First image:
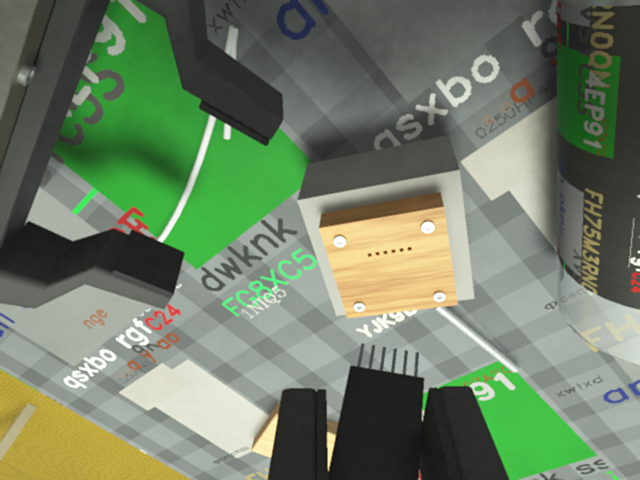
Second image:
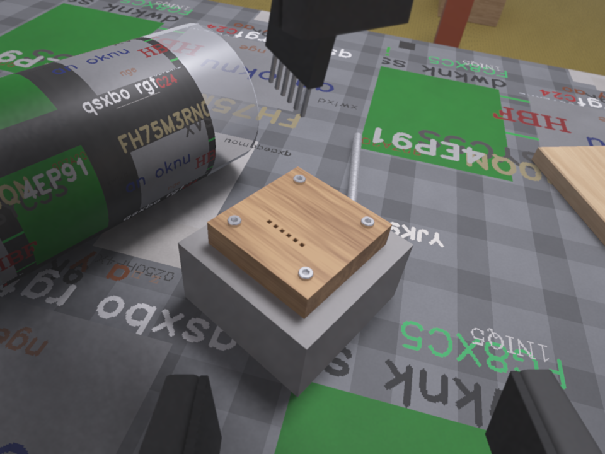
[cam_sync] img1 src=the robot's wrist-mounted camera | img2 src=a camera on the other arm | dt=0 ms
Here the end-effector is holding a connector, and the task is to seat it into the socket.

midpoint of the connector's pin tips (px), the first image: (389, 348)
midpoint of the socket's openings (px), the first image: (389, 251)
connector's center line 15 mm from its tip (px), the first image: (382, 404)
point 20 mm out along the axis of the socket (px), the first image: (390, 294)
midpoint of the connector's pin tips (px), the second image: (285, 98)
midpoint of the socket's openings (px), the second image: (285, 232)
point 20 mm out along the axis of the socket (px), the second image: (290, 177)
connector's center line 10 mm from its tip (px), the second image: (294, 55)
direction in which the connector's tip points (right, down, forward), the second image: [-0.20, 0.65, 0.73]
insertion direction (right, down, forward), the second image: [-0.10, 0.71, 0.70]
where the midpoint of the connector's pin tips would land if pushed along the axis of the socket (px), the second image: (274, 240)
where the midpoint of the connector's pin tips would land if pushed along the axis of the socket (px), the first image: (386, 240)

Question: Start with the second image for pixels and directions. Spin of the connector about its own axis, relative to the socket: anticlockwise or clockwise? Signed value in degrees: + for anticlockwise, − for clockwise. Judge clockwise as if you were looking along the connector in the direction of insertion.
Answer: -14

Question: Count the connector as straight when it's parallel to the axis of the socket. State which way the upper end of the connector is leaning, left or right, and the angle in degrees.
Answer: Right, 6 degrees

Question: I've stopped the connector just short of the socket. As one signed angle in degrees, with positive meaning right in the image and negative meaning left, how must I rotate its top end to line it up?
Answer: -6°

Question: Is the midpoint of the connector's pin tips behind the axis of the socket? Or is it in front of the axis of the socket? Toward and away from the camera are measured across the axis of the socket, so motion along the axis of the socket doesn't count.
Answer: in front

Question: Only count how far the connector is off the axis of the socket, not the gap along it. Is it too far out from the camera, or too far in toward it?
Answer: Too far in toward the camera, 3.4 mm.

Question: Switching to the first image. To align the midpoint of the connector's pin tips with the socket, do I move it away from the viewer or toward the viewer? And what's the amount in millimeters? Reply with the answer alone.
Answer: 4.3 mm away

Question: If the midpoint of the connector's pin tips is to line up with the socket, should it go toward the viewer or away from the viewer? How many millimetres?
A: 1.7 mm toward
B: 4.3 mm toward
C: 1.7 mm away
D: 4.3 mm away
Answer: D

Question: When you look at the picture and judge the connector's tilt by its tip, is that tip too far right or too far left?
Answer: The tip is too far right.

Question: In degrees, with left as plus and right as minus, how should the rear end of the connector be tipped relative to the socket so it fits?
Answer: -7°
